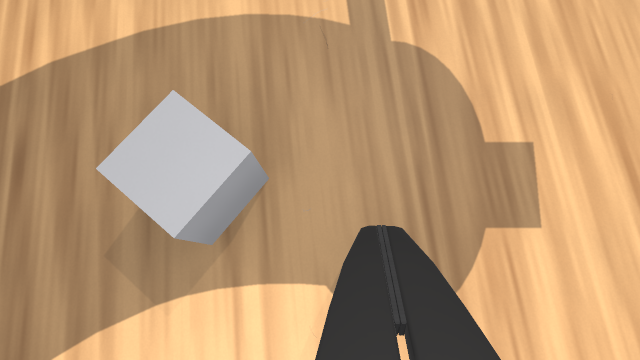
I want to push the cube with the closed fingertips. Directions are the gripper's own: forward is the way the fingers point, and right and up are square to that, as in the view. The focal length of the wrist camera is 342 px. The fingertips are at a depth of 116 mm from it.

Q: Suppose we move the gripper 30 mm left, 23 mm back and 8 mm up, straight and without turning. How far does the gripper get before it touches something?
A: All the way
